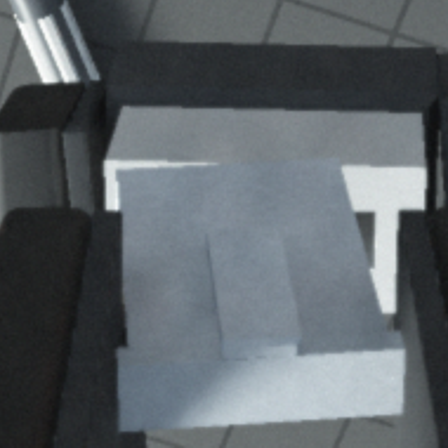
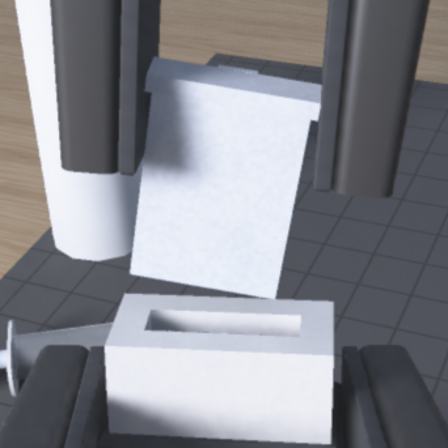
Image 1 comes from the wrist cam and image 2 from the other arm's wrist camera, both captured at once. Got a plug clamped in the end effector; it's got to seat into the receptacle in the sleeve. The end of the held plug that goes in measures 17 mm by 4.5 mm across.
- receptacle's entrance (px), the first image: [264, 237]
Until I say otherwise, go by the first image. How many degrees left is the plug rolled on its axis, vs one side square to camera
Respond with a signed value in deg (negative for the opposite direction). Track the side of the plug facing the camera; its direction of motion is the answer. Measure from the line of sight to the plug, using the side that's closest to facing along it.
-9
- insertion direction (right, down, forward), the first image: [0.03, -0.26, 0.96]
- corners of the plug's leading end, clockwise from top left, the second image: [136, 255], [276, 279], [274, 301], [129, 275]
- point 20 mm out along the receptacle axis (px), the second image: [221, 158]
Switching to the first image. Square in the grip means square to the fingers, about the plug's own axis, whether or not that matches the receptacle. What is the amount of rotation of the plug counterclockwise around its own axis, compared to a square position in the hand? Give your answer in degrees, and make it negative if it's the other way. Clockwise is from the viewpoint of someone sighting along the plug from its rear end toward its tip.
0
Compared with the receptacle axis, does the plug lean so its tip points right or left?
left
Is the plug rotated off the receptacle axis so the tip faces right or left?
left
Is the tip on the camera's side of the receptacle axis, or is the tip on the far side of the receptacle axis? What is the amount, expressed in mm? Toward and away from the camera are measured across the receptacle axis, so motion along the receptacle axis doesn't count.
camera's side, 5.1 mm
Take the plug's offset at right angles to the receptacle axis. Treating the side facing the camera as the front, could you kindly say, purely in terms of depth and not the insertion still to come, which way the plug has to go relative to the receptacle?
Toward the back
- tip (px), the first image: [227, 187]
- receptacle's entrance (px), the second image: [223, 322]
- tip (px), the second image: [204, 277]
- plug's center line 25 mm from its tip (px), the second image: [235, 85]
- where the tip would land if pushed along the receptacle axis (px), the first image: [229, 172]
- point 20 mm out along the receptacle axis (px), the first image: [249, 364]
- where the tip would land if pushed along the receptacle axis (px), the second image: [204, 299]
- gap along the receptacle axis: 2.9 mm
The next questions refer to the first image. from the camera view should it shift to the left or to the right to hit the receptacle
to the right
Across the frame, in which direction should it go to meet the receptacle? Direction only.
right
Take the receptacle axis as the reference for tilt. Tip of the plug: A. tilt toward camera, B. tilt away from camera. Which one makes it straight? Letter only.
B
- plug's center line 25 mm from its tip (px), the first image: [261, 384]
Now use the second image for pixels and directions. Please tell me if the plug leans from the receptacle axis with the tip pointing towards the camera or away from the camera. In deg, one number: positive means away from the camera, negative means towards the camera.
7
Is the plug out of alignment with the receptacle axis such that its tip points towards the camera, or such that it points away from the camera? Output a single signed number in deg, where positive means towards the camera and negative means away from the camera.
-7
